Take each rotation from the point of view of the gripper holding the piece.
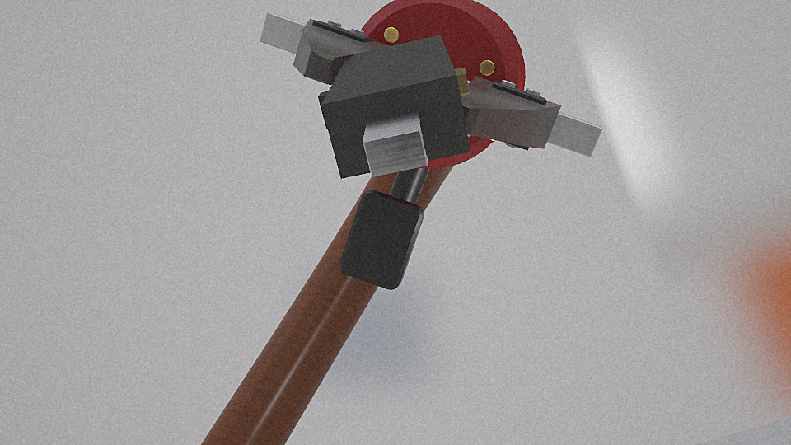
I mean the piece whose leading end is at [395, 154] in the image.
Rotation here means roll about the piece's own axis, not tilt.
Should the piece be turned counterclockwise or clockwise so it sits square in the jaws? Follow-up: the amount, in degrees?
Counterclockwise, 29°
